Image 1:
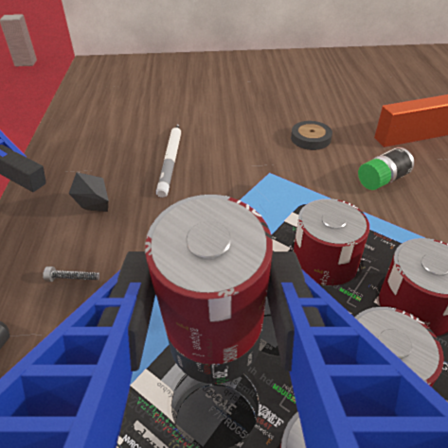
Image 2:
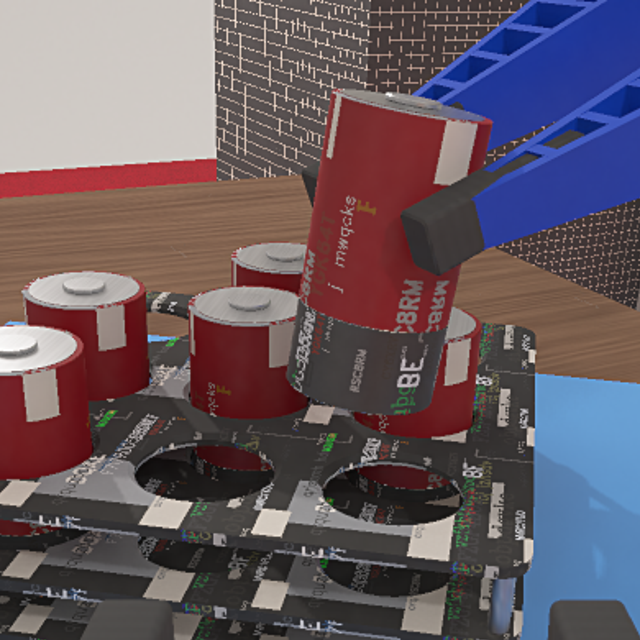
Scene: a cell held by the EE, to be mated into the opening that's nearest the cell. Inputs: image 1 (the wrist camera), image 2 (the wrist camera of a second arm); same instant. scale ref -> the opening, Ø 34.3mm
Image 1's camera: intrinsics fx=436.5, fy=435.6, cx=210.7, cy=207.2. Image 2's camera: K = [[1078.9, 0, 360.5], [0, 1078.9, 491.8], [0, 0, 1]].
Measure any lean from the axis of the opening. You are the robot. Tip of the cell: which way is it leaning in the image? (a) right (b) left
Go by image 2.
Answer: b

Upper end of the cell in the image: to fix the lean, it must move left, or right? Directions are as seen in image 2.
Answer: left

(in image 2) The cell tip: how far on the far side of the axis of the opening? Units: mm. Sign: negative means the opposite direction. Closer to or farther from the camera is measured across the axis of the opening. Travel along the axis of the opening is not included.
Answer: -5.2

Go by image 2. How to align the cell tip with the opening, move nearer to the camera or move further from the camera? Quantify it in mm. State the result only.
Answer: 5.2 mm further

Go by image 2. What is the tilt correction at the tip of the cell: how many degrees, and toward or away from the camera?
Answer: 4.1° away from the camera
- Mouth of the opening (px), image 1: (214, 401)
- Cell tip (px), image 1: (214, 338)
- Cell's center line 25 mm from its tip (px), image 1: (212, 306)
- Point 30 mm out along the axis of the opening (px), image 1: (213, 361)
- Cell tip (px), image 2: (358, 387)
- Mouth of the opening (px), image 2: (393, 486)
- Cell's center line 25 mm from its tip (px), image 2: (379, 279)
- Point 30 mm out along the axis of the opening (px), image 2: (401, 370)
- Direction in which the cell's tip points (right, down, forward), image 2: [-0.18, 0.89, 0.41]
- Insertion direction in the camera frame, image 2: [-0.05, 0.88, 0.48]
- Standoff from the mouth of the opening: 27.2 mm
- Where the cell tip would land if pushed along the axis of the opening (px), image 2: (353, 494)
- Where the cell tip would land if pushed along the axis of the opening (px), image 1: (216, 374)

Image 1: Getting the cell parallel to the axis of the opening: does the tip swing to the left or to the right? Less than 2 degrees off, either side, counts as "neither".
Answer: neither

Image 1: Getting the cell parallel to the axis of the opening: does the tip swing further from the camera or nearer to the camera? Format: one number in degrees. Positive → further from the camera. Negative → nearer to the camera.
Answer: -8.4

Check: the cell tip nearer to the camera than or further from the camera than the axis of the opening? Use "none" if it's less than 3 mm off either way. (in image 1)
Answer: Further

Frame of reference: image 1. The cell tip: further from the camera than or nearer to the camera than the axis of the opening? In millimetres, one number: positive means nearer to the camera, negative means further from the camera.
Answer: -10.7
